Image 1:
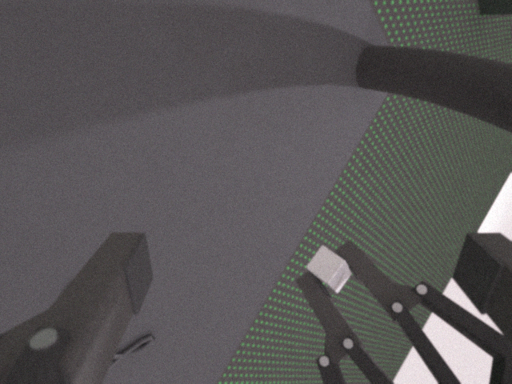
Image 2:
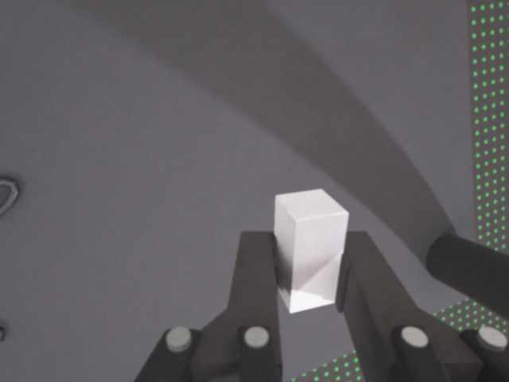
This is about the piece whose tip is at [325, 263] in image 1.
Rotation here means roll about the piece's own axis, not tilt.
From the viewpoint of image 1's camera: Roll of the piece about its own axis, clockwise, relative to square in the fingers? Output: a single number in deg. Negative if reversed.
-17

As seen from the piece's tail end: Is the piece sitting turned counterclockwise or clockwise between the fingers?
clockwise

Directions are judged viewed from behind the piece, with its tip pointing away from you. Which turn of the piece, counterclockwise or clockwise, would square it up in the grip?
counterclockwise

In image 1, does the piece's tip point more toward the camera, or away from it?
toward

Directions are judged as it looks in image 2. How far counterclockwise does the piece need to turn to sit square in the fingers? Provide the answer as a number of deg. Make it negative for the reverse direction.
-17
